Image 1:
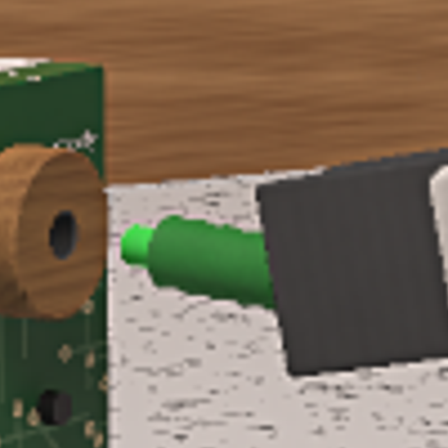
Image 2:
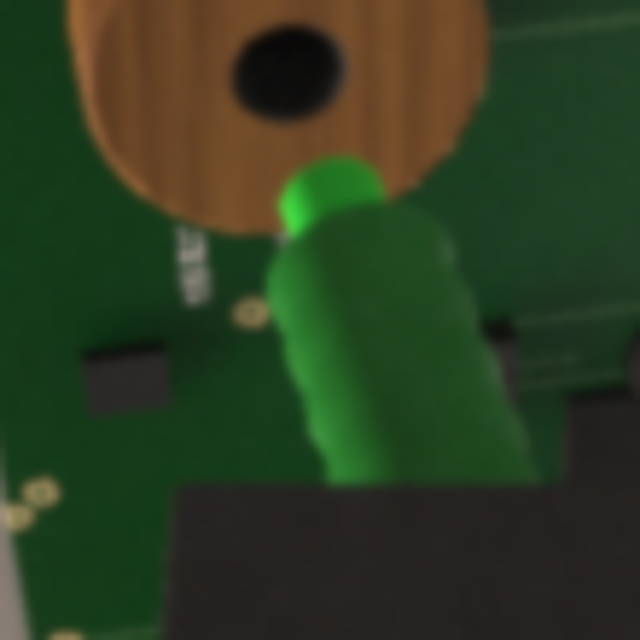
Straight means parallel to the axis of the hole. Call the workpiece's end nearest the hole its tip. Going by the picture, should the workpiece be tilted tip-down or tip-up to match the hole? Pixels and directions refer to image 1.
tip-down
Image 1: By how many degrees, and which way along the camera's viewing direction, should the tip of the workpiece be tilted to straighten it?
3° toward the camera
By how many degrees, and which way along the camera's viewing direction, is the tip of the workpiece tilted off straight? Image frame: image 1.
3° away from the camera
